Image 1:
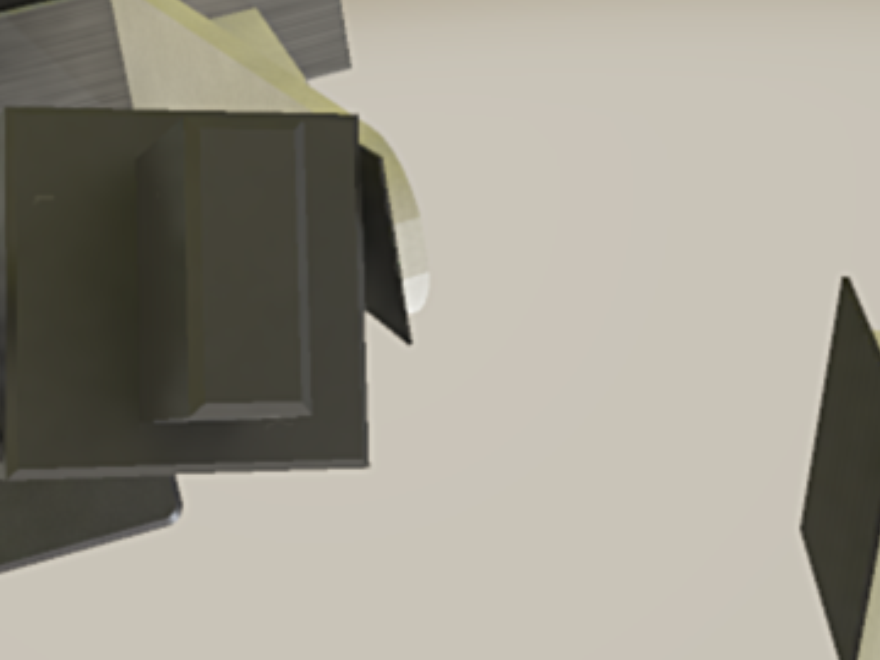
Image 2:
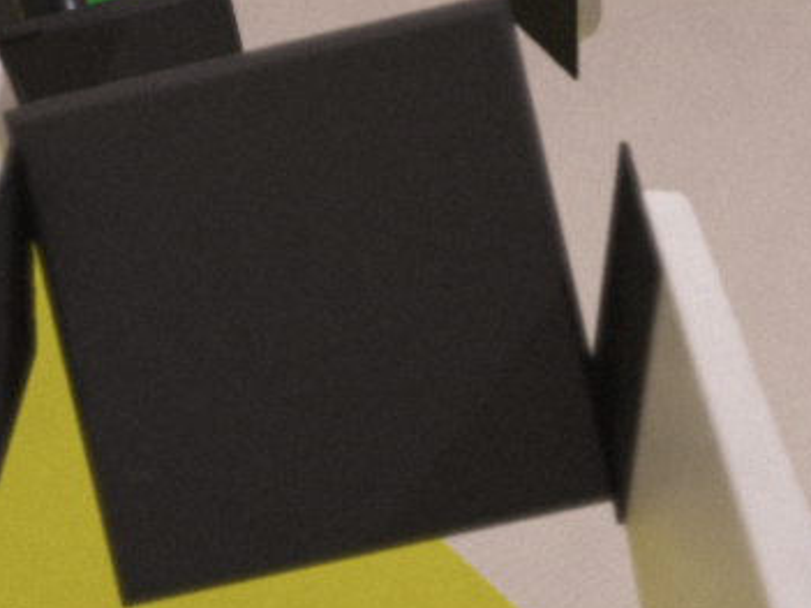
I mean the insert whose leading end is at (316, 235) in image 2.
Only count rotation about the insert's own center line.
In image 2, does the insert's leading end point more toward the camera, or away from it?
Away
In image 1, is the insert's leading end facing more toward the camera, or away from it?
Toward
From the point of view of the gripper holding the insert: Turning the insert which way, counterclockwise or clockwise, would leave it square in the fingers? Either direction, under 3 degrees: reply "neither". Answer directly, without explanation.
Clockwise
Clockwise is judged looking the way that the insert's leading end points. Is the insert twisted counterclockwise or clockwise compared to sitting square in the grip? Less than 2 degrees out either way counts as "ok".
Counterclockwise
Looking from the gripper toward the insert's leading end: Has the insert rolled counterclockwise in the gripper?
Yes
